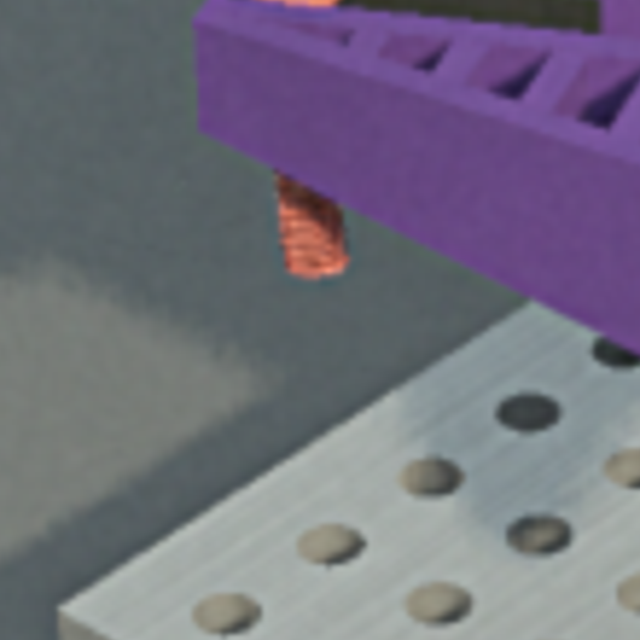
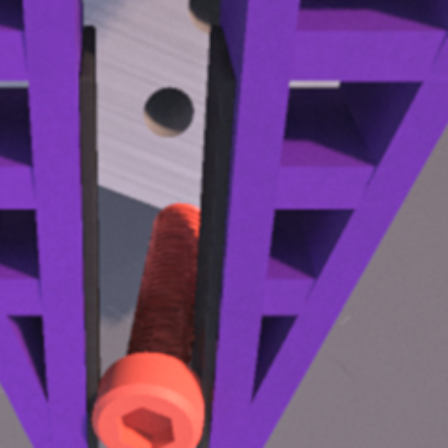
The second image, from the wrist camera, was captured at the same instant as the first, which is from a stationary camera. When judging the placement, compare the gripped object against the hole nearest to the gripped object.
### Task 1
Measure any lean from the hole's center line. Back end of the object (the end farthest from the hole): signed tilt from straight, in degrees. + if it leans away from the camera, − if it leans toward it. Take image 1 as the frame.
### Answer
10°
